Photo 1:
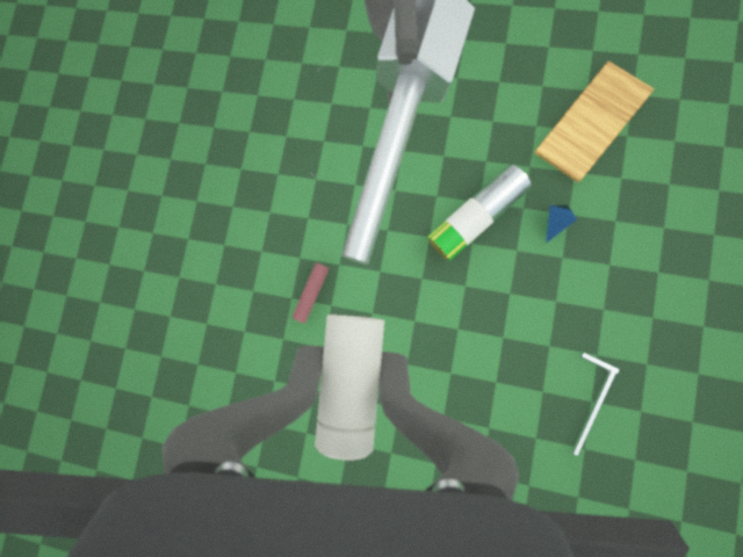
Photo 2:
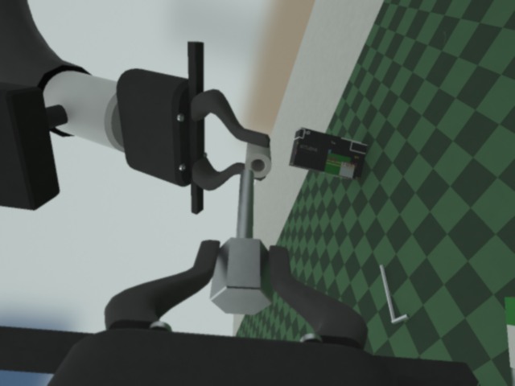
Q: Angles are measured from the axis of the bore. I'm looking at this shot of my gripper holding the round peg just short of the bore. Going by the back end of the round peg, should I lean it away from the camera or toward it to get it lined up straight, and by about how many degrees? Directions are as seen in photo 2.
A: Toward the camera, 13°

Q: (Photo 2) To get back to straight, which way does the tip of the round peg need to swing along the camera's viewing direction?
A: Away from the camera

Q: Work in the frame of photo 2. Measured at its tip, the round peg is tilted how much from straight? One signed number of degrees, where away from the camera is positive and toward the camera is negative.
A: -13°

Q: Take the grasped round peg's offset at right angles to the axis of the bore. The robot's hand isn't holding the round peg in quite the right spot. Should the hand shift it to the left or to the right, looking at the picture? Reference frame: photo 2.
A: It should shift it to the right.

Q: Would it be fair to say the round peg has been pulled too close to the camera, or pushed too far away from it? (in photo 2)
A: pulled
